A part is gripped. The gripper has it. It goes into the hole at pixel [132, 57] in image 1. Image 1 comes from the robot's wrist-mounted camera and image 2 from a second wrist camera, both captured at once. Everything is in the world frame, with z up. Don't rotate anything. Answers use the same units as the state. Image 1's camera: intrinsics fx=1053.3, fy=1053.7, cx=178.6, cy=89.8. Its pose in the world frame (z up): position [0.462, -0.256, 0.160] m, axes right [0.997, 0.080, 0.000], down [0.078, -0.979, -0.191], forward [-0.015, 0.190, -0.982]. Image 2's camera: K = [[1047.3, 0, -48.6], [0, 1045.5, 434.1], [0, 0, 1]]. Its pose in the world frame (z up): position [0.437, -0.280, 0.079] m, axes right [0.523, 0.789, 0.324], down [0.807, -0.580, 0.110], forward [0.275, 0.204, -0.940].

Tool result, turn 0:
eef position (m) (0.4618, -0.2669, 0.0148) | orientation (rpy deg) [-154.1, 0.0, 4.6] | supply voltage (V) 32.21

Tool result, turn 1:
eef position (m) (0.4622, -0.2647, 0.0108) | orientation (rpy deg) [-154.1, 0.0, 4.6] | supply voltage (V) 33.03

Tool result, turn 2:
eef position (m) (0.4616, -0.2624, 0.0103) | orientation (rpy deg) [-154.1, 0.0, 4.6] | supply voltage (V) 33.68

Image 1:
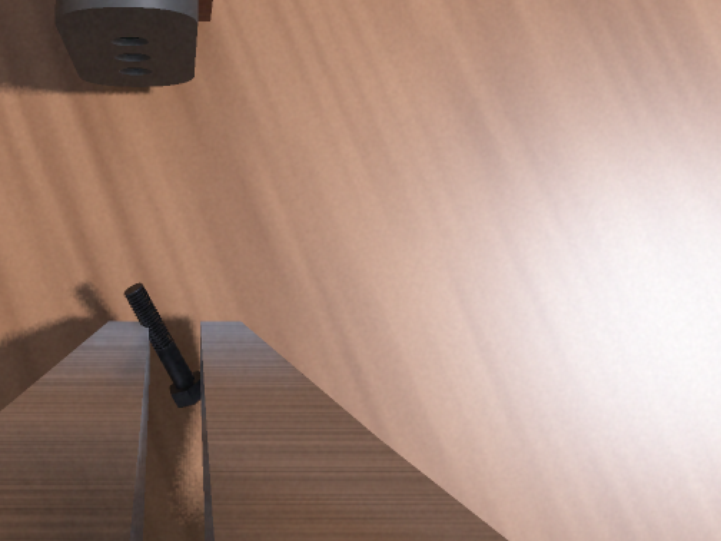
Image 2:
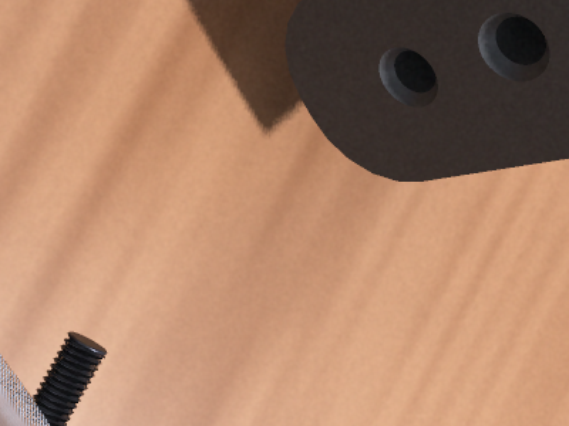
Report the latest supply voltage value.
33.68 V
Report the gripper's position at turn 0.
(0.4618, -0.2669, 0.0148)
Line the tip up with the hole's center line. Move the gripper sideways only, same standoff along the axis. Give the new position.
(0.4618, -0.2624, 0.0207)
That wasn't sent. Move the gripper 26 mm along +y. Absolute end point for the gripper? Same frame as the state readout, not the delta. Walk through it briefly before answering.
Now at (0.4616, -0.2624, 0.0103)
Move by (0.0000, 0.0260, 0.0000)
x: 0.4616 + 0.0000 = 0.4616
y: -0.2624 + 0.0260 = -0.2364
z: 0.0103 + 0.0000 = 0.0103
So: (0.4616, -0.2364, 0.0103)
